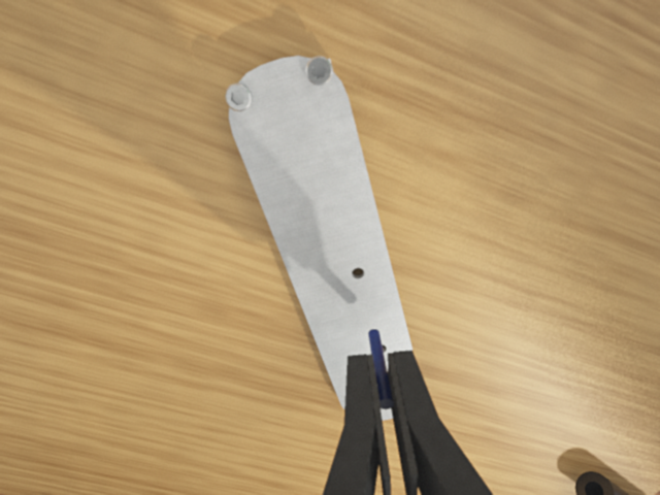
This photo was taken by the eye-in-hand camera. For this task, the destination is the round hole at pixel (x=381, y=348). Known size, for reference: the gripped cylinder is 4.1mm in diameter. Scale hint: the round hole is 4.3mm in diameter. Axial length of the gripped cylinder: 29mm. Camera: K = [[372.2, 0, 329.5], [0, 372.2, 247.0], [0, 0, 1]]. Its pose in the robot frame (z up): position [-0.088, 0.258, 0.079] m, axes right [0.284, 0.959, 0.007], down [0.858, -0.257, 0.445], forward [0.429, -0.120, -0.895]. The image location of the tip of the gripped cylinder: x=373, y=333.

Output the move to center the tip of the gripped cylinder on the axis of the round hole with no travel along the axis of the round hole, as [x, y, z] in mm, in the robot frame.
[13.9, 0.2, 0.0]
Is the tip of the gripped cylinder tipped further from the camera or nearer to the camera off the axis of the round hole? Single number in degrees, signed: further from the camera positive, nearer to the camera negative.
0
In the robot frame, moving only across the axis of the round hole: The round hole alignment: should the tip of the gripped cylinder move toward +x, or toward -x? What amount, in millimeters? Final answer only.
+x, 13.9 mm
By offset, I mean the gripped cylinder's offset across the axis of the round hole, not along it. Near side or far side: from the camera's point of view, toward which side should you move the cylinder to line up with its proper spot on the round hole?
Far side
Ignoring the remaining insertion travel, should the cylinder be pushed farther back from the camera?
Yes.
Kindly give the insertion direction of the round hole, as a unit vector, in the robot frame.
[0.00, 0.00, -1.00]
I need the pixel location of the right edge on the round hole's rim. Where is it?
x=386, y=348
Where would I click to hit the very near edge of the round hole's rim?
x=380, y=344
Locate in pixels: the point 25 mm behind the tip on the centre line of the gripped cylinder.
x=384, y=392
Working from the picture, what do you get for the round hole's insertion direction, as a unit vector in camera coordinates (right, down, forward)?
[-0.01, -0.45, 0.90]
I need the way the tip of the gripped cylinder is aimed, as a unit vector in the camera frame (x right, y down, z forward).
[-0.01, -0.45, 0.90]
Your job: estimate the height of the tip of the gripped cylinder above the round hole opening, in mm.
7.4 mm
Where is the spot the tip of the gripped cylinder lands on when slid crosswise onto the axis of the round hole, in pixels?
x=383, y=363
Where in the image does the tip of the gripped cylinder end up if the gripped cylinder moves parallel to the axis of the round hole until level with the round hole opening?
x=371, y=319
